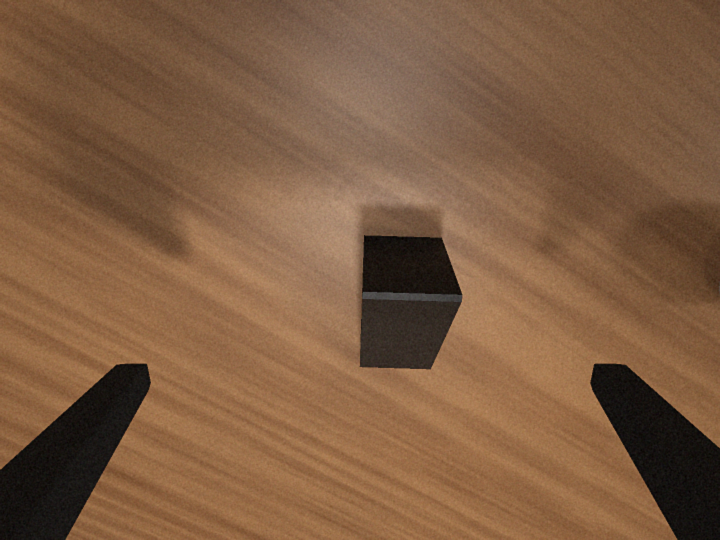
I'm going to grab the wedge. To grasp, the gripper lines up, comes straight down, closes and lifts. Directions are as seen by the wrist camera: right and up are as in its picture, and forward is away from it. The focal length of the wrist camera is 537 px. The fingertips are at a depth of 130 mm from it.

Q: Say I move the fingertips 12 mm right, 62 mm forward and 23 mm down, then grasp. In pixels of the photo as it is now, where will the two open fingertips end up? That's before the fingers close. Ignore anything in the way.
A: [249, 405] and [549, 405]

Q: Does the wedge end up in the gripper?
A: No.
